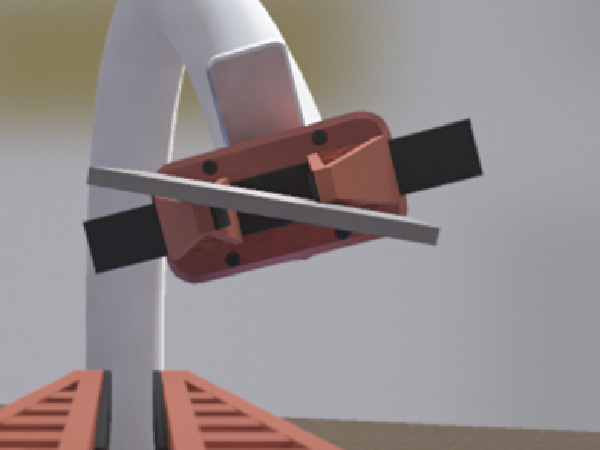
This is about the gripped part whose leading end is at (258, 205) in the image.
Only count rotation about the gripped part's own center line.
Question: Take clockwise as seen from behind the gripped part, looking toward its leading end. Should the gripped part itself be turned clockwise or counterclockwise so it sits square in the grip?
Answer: clockwise
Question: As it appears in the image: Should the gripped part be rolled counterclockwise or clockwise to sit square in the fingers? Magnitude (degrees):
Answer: counterclockwise, 25°
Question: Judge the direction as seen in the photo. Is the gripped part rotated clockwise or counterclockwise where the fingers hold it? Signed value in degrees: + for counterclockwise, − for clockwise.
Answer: -25
